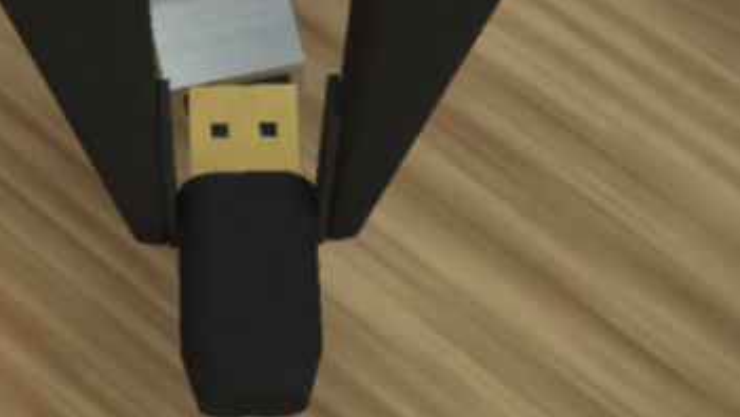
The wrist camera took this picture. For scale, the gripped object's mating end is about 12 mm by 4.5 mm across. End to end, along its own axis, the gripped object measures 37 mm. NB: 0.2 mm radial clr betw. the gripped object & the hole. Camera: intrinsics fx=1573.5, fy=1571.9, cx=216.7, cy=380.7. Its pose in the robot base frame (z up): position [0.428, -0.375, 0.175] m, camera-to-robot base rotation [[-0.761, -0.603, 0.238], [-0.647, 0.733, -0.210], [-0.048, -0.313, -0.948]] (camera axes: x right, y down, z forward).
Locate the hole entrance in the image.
(237, 94)

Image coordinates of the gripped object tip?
(242, 94)

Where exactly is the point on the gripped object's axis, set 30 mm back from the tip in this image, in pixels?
(251, 346)

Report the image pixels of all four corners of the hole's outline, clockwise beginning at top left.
(182, 94), (290, 72), (290, 93), (185, 115)

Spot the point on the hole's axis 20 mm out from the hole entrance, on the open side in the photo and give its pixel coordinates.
(274, 252)

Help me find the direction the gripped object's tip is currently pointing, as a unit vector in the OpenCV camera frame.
[-0.02, -0.94, 0.33]

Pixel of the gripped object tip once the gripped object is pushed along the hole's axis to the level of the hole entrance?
(238, 76)

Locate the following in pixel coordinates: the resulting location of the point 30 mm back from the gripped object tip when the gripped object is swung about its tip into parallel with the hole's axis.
(301, 342)

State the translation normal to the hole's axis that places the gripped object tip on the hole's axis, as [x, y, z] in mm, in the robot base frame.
[0.2, 0.2, -4.0]

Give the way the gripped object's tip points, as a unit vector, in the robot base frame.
[0.67, -0.75, -0.02]

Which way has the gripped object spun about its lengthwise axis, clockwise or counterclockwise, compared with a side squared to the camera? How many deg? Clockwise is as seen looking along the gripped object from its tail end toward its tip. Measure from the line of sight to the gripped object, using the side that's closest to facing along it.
Clockwise, 1°

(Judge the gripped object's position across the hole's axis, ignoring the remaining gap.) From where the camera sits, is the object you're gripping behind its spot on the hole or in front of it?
In front

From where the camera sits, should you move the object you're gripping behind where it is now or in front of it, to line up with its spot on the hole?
Behind

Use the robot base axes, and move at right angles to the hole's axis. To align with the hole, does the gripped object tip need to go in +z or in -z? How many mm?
-z, 4 mm

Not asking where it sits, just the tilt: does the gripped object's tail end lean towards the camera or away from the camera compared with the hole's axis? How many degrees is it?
Towards, 2°

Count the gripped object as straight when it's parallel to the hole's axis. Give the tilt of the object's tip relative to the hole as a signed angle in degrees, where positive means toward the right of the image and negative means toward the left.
+10°

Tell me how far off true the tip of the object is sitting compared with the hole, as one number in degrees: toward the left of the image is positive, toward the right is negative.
-10°

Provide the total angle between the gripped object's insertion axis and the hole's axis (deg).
10°
